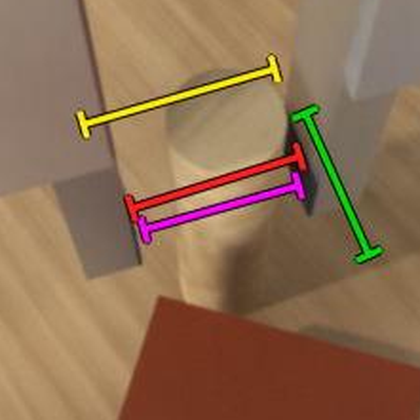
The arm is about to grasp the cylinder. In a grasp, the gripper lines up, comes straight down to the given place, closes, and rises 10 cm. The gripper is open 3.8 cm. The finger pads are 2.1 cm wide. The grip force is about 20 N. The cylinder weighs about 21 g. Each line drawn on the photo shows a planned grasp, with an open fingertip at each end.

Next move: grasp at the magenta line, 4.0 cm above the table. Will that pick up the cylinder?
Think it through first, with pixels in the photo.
Open fingertips: (144, 229) and (298, 185)
Way in: clear.
The fingers overlap it by 4.8 cm from their tips.
Width at the pads: 2.2 cm
Once gripped, the pads press on it head-on.
Weight: about 21 g
Center of mass: (223, 214), 0.4 cm horizontally from the middle of where it's gripped
The pads can hold that.
Answer: Yes.
